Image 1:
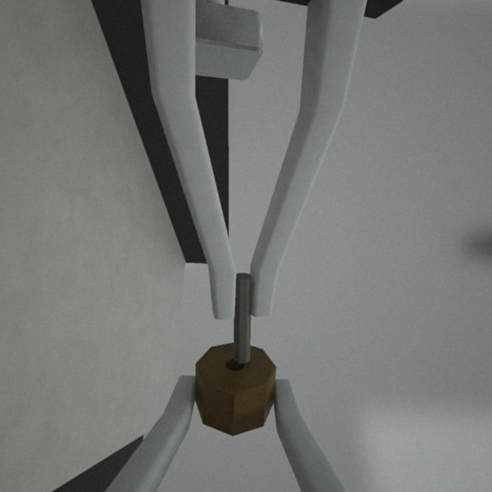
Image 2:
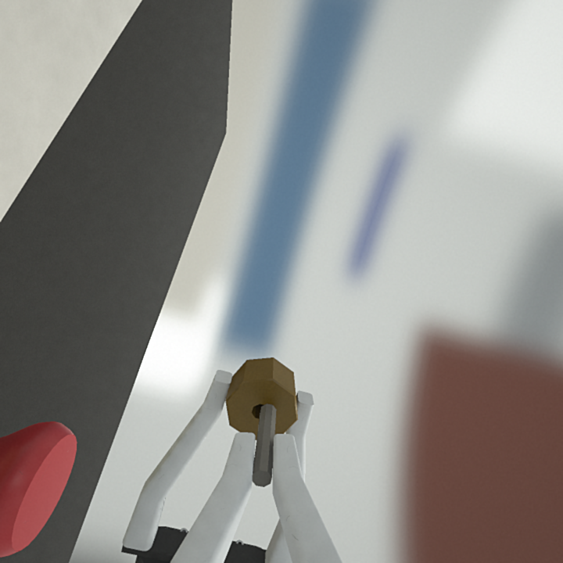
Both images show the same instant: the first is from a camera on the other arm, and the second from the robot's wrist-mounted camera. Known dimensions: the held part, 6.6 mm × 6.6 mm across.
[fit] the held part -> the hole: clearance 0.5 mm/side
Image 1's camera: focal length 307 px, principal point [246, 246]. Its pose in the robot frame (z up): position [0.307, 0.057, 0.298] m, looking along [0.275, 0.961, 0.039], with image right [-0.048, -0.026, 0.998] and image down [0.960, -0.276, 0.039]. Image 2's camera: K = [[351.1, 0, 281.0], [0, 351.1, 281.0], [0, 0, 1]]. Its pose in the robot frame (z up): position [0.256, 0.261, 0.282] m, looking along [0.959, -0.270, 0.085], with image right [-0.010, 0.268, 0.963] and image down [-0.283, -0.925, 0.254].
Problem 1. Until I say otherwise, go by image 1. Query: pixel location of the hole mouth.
[234, 364]

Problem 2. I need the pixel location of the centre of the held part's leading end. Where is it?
[241, 358]

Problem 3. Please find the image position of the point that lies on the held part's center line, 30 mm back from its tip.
[242, 291]

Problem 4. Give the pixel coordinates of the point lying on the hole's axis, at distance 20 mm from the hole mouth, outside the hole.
[236, 321]

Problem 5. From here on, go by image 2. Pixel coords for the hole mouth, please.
[260, 411]

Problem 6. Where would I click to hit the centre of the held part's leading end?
[268, 410]

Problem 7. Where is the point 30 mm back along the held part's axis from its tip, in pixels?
[263, 463]

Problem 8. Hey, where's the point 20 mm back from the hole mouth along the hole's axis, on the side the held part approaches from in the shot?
[258, 444]

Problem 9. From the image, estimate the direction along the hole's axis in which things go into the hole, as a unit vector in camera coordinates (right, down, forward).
[-0.01, -0.28, 0.96]

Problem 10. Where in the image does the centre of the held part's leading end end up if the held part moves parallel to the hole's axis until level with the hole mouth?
[268, 408]

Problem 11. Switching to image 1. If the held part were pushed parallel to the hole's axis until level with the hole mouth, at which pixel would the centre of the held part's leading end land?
[241, 361]

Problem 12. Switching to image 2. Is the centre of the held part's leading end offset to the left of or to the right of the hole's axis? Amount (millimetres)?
right, 3.3 mm

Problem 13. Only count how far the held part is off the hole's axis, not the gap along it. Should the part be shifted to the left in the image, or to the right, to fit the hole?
It should be shifted to the left.

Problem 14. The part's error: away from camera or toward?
Toward the camera.

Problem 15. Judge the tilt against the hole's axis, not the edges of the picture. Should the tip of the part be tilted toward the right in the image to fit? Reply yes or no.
no
